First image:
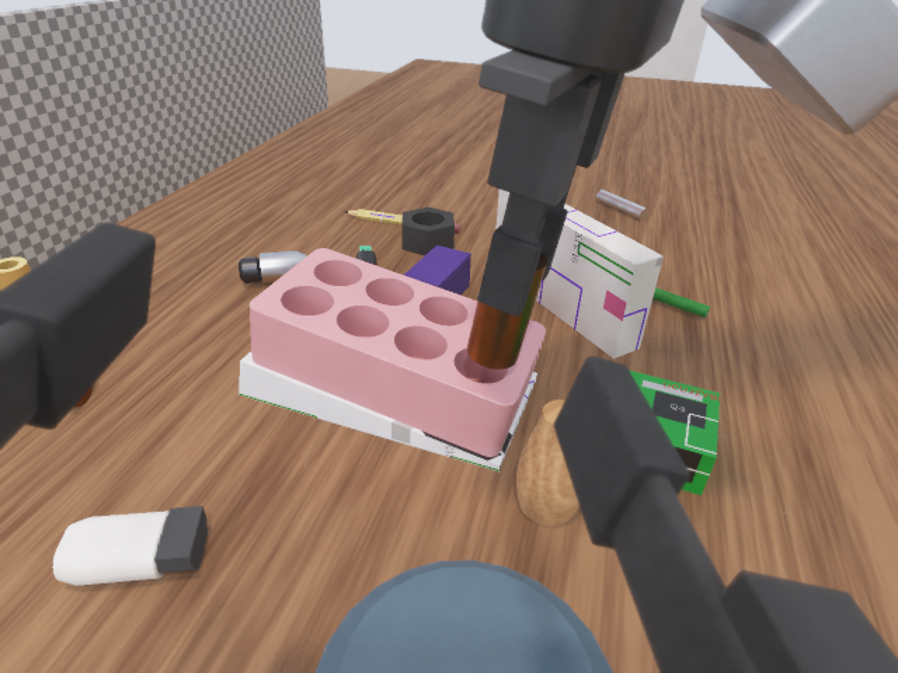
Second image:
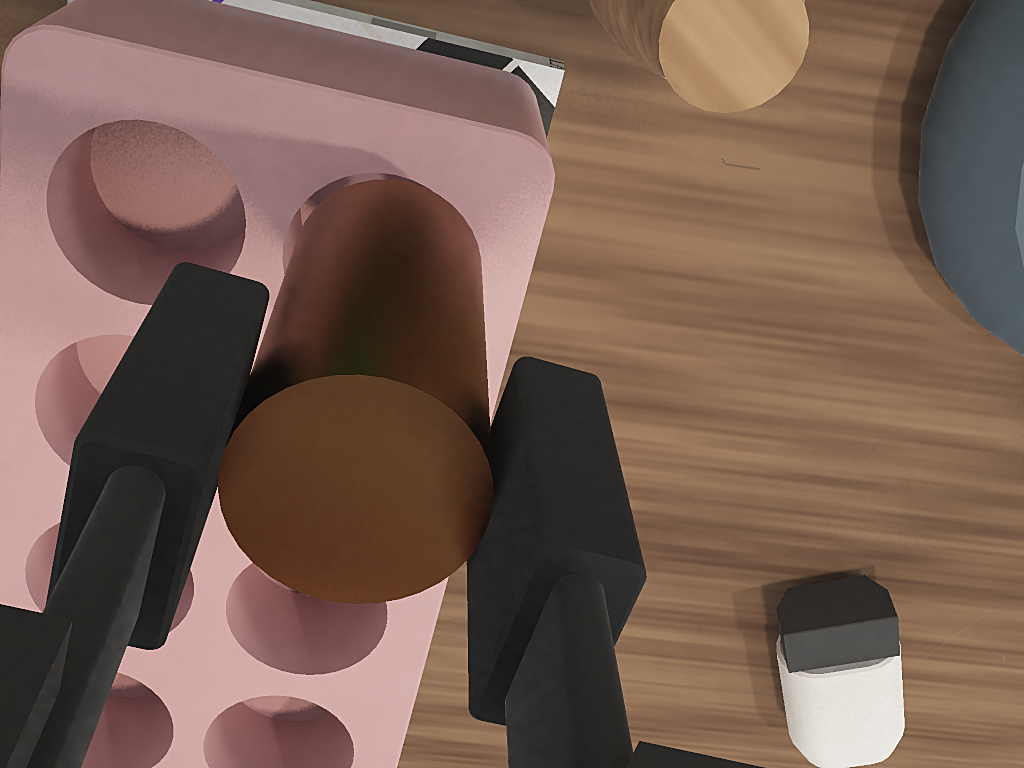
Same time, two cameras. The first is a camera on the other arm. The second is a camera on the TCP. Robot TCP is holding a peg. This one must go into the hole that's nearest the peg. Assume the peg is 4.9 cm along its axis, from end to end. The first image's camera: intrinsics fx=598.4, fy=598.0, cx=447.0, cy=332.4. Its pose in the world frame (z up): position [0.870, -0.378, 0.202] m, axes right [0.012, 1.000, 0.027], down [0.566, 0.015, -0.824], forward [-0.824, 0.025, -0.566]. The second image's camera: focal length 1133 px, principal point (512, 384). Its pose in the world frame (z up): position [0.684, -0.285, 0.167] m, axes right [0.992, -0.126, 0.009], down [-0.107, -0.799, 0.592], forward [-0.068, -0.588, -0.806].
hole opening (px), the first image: (480, 364)
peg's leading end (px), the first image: (492, 352)
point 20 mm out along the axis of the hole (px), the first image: (490, 329)
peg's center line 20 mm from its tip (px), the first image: (502, 315)
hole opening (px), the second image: (378, 264)
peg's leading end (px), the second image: (388, 269)
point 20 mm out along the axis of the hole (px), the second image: (367, 331)
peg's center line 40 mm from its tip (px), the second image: (364, 441)
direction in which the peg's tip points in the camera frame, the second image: [-0.04, -0.47, 0.88]
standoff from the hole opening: 10 mm
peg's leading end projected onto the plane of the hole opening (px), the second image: (392, 240)
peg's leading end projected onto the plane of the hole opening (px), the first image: (487, 368)
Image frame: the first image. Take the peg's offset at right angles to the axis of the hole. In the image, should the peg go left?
Yes
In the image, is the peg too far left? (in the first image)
No
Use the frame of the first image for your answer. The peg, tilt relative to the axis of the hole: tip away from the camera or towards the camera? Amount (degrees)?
0°
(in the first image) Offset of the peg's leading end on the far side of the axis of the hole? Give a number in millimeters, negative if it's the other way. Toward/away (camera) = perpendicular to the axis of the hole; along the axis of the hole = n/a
-2
